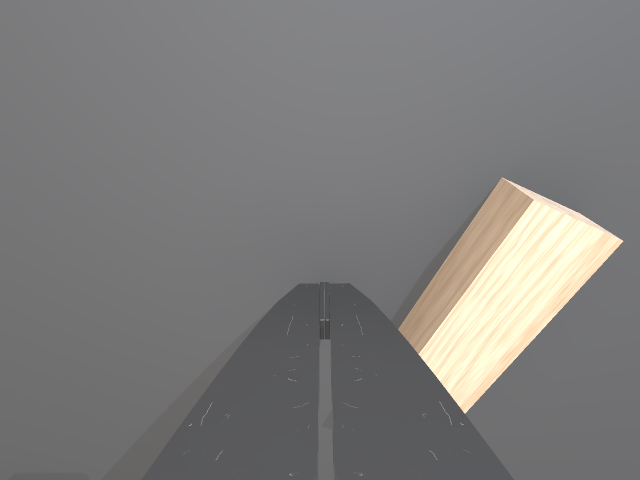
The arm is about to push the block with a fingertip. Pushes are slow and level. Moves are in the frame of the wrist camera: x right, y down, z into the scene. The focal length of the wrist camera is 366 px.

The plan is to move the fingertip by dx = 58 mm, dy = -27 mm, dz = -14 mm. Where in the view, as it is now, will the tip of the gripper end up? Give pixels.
(521, 204)

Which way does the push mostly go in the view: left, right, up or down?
right

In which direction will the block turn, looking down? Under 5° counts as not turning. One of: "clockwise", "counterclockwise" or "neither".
clockwise
